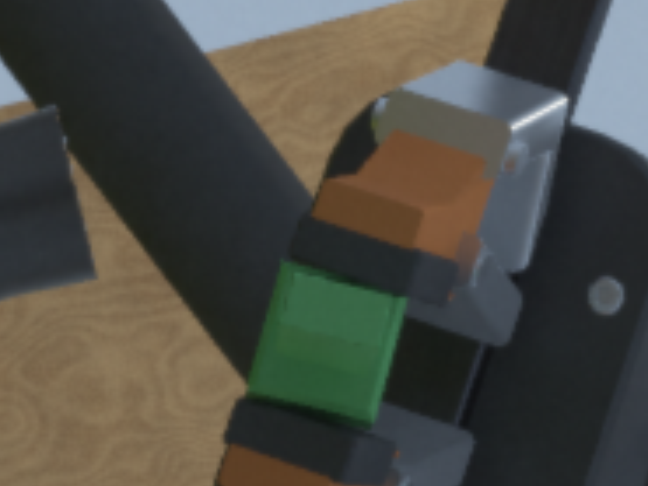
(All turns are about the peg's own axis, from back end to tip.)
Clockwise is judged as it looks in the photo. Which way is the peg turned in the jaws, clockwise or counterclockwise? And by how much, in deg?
4° counterclockwise
